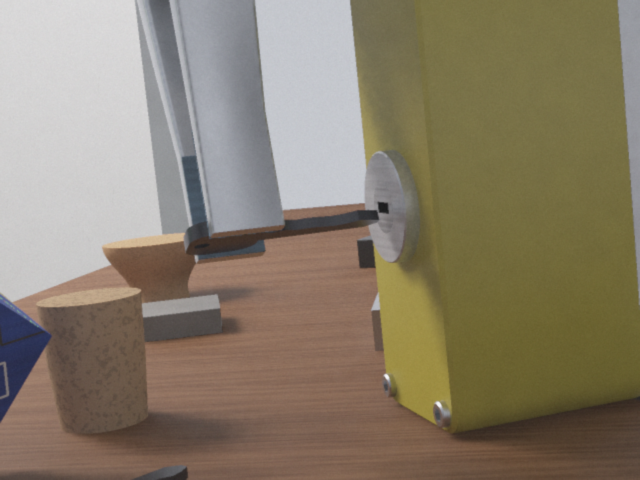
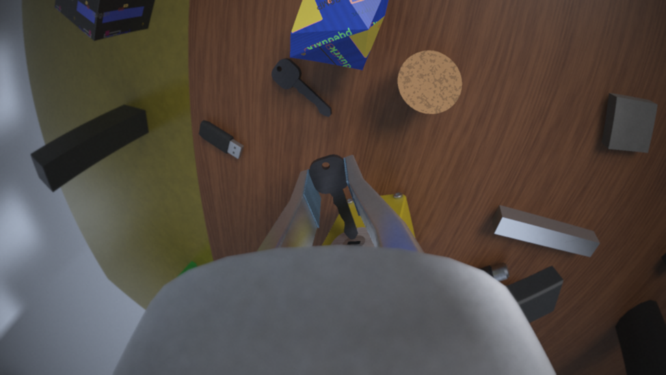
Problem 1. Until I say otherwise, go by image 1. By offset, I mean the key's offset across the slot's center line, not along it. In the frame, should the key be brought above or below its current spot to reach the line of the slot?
Above

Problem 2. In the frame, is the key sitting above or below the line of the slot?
Below

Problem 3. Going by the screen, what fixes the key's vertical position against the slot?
Bring it higher

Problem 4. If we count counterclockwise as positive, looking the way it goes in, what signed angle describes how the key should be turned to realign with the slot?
-20°

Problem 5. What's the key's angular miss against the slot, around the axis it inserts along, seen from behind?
20 degrees counterclockwise
